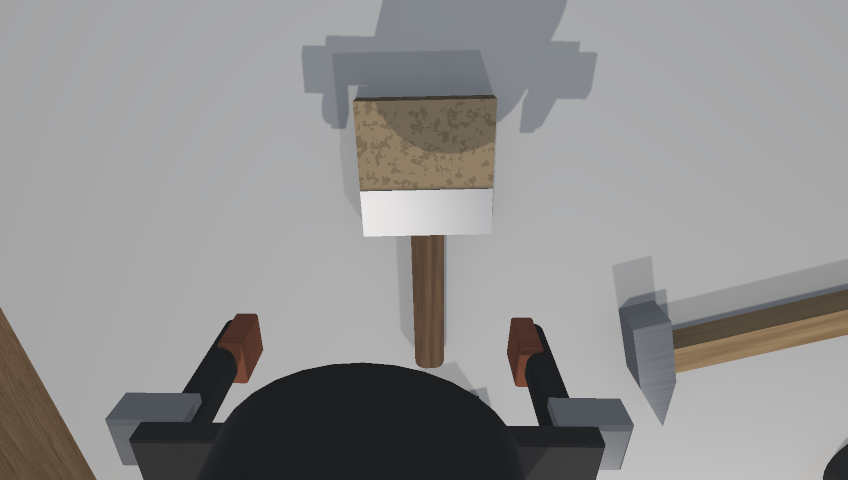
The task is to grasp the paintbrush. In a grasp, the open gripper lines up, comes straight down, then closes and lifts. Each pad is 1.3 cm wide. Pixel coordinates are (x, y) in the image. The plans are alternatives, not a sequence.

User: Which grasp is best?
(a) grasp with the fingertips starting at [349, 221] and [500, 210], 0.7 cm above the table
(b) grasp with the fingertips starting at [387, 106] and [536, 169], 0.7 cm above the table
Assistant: (a)

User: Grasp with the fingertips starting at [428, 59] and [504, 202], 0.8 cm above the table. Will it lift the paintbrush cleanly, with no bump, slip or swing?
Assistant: No

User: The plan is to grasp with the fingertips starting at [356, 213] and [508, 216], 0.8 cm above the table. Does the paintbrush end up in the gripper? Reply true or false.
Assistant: true

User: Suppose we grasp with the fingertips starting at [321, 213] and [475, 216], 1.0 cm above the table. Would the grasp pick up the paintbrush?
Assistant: No

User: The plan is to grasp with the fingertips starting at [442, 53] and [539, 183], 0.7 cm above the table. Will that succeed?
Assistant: No

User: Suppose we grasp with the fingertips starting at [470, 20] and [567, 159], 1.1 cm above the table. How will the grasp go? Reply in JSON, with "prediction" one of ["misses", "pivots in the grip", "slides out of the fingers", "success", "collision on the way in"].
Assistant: {"prediction": "misses"}
